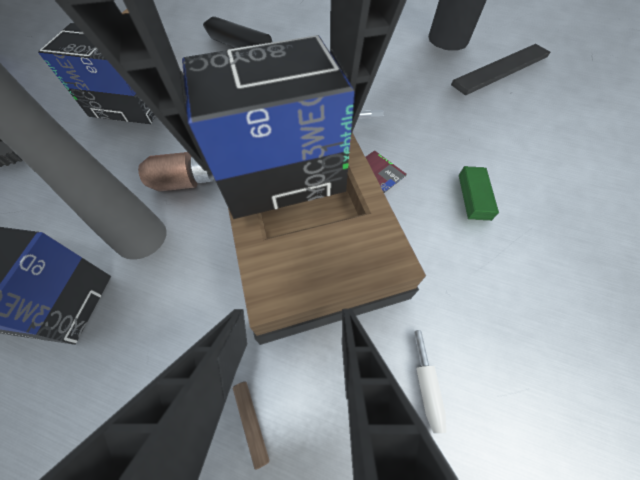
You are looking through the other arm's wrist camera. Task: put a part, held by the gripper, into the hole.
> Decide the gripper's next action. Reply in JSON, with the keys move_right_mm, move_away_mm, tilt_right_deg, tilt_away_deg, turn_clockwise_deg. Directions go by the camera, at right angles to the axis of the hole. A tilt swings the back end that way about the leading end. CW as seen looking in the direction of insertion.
{"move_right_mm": 12.2, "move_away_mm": 3.2, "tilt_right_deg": 2, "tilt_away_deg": -2, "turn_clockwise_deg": 0}
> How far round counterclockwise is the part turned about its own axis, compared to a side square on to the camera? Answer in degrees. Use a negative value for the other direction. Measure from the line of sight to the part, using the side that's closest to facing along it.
5
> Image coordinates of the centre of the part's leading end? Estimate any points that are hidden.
[282, 176]
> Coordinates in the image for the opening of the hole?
[307, 194]
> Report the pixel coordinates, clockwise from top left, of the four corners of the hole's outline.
[251, 177], [342, 158], [366, 211], [266, 236]
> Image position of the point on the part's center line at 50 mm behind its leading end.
[262, 72]
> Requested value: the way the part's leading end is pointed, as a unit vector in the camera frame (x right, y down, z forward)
[0.02, 0.52, 0.86]
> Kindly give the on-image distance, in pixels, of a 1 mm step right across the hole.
1.8
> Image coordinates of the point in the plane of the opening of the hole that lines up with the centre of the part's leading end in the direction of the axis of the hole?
[285, 200]
